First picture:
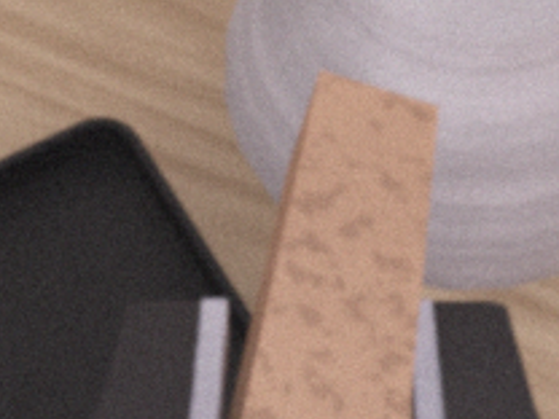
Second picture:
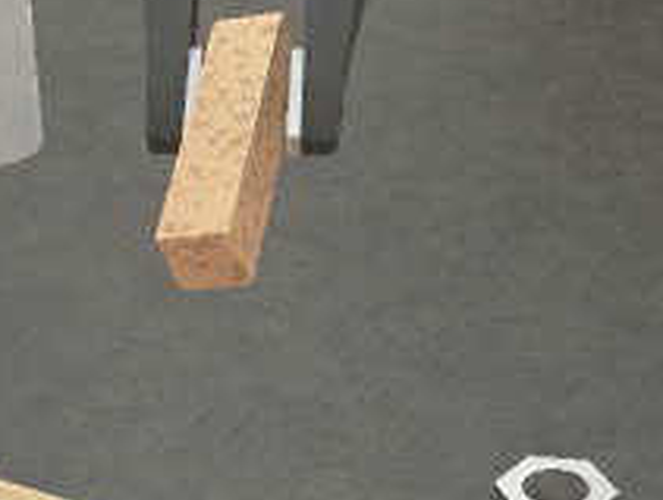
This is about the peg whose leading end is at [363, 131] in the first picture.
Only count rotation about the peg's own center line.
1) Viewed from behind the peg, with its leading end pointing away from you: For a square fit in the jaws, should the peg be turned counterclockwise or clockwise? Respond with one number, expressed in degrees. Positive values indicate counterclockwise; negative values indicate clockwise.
+16
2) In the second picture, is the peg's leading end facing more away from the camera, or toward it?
toward
